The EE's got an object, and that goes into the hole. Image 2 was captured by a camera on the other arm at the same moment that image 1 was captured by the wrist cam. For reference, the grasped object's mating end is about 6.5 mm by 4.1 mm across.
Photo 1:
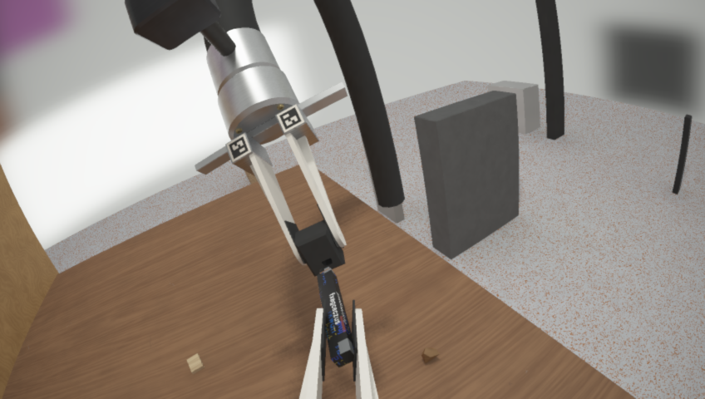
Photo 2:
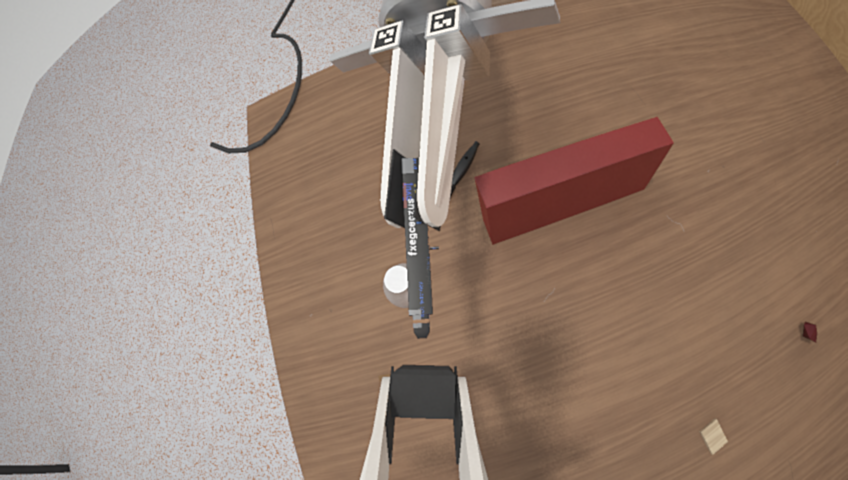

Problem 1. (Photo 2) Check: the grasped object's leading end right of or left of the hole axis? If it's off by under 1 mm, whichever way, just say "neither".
neither

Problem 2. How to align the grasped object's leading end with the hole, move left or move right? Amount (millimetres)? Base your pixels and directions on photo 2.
0.1 mm left

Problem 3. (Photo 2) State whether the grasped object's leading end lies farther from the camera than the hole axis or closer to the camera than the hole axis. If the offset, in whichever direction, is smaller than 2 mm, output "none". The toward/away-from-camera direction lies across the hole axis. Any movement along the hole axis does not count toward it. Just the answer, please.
Closer

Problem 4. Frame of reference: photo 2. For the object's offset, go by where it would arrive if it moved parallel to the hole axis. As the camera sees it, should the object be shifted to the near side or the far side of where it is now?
the far side

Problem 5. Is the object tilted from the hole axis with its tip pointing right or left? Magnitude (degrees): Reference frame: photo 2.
4° right

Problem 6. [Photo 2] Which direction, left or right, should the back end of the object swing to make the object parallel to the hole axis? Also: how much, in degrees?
4° right

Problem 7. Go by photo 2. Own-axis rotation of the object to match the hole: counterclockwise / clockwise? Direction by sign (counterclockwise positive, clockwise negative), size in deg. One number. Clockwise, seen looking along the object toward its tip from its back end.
-4

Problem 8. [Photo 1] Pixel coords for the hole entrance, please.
(327, 262)

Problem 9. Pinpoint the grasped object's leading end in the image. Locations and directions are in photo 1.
(325, 267)

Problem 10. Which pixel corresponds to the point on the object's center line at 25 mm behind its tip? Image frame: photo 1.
(330, 291)

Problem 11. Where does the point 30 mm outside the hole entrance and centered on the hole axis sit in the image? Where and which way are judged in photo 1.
(330, 291)

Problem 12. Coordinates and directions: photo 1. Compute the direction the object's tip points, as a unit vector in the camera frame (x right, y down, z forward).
[-0.18, -0.33, 0.93]

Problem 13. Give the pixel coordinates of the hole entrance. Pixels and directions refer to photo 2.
(421, 365)

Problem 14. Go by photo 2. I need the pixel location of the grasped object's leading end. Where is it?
(422, 338)

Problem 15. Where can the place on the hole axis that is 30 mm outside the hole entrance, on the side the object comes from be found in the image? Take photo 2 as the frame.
(423, 291)

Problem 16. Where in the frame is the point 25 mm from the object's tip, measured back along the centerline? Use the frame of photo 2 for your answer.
(418, 275)

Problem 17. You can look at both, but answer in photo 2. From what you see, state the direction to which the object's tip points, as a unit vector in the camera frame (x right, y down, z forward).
[0.05, 0.97, -0.23]

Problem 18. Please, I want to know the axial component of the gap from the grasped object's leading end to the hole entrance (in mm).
11.0

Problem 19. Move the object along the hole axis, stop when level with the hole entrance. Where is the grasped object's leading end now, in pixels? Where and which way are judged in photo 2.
(421, 366)

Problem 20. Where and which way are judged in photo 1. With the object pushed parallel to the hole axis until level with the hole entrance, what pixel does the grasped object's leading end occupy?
(324, 258)

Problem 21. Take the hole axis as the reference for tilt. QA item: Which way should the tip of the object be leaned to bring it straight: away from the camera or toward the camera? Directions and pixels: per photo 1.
The tip should be leaned 2° toward the camera.

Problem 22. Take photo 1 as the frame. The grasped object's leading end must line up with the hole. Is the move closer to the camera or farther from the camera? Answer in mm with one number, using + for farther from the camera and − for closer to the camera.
3.5
